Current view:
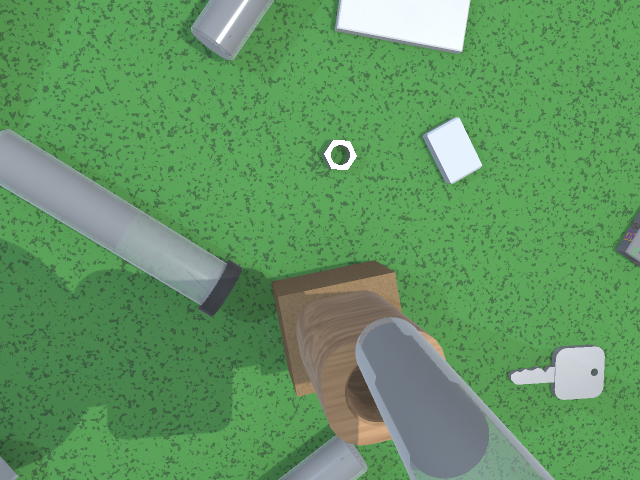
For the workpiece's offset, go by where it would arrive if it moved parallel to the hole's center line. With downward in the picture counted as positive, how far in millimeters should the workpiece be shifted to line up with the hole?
+14.2 mm
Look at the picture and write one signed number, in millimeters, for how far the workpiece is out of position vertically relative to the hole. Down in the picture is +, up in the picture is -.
-14.2 mm
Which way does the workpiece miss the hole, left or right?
right
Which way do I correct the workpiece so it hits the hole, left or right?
left
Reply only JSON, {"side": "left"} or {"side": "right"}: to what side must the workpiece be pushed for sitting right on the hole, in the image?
{"side": "left"}
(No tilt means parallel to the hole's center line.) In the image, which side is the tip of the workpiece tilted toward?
Right
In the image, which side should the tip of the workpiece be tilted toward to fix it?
Left
